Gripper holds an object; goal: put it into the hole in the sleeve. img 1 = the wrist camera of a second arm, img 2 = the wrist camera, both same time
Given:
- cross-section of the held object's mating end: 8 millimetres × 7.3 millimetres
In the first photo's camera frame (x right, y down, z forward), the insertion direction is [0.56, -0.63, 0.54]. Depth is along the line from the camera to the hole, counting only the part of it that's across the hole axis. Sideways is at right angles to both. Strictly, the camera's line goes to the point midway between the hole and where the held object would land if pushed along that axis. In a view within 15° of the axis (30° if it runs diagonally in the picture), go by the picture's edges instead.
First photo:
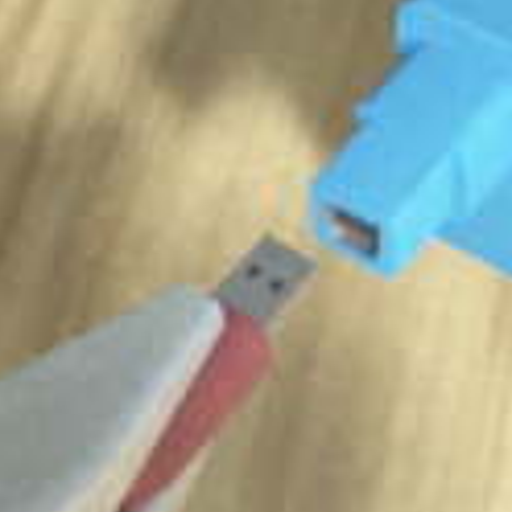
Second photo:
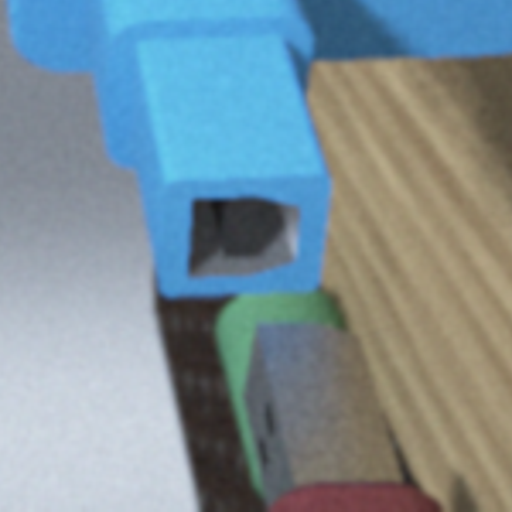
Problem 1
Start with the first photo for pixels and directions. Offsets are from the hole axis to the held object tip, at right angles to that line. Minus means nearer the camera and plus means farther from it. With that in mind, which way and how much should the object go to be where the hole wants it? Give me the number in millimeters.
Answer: -4.5 mm

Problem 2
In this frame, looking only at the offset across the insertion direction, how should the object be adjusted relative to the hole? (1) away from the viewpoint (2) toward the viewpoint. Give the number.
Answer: 2

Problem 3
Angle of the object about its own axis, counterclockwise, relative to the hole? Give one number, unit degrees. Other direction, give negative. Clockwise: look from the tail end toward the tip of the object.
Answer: -3

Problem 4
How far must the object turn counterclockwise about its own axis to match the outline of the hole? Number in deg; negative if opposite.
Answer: 3

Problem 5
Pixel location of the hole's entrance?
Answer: x=352, y=232

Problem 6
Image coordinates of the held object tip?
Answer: x=293, y=264

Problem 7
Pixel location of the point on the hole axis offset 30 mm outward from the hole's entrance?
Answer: x=202, y=403

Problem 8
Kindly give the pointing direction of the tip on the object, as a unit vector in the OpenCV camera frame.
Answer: [0.56, -0.62, 0.54]

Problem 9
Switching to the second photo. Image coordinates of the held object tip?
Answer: x=300, y=357

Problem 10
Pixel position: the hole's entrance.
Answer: x=243, y=237

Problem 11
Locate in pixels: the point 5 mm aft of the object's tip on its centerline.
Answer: x=318, y=426

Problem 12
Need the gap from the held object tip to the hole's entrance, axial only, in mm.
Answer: 6.4 mm

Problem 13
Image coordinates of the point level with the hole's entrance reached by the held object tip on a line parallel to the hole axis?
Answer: x=278, y=276

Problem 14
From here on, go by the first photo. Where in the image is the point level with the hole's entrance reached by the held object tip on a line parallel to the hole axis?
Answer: x=324, y=230
